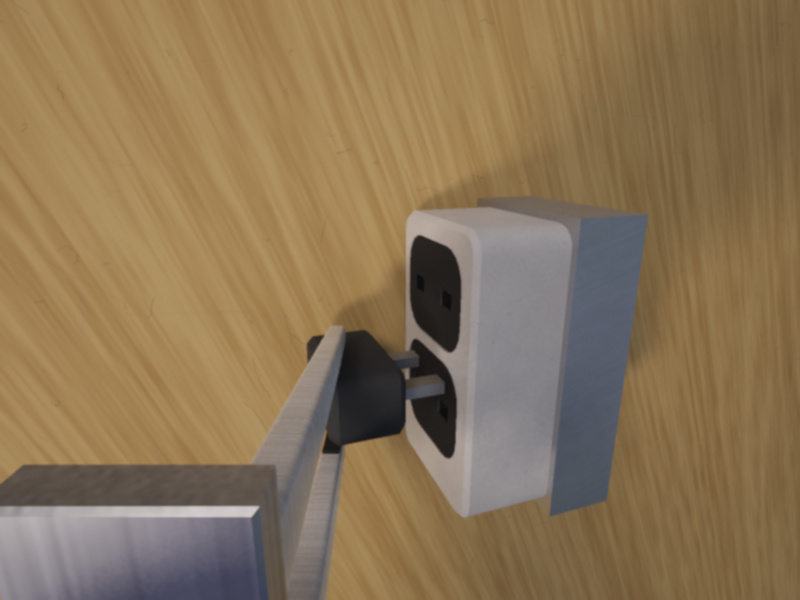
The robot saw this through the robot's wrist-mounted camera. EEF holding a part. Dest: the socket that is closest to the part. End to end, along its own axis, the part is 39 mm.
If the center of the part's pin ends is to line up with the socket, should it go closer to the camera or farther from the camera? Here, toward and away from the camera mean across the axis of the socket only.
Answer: Farther
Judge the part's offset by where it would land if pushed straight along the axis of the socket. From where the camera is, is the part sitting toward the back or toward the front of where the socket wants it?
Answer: front
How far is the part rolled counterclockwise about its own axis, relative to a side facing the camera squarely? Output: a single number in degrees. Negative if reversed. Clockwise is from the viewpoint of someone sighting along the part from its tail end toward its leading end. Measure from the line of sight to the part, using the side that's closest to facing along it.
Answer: -27
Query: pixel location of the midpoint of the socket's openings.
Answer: [430, 395]
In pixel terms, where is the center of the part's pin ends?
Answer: [428, 370]
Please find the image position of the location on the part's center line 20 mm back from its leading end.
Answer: [374, 378]
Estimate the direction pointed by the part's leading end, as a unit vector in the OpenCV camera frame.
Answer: [0.94, -0.10, 0.32]
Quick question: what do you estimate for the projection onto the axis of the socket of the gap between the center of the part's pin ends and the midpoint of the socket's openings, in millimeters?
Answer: 1.2
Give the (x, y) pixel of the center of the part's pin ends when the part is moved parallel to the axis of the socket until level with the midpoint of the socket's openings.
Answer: [432, 369]
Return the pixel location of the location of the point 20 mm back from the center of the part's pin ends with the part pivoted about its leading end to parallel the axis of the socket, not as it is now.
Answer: [374, 378]
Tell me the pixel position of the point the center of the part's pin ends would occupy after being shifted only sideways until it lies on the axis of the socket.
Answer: [426, 396]
